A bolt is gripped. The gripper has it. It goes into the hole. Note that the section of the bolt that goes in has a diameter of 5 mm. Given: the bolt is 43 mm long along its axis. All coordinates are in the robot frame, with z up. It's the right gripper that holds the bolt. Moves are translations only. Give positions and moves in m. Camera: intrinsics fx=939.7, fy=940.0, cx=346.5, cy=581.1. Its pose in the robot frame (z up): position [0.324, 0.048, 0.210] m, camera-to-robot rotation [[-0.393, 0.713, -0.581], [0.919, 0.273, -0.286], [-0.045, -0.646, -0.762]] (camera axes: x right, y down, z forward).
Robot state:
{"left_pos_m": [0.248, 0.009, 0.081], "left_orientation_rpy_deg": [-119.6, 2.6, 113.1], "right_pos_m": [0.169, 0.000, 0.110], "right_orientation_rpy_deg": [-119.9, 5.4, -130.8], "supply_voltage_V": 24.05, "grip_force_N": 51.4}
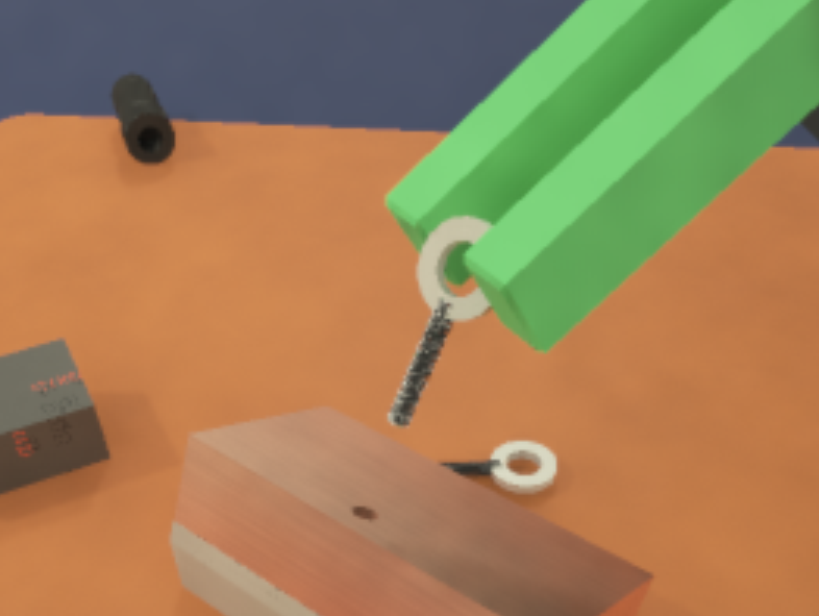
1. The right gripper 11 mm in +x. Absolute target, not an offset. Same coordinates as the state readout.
[0.180, 0.000, 0.110]
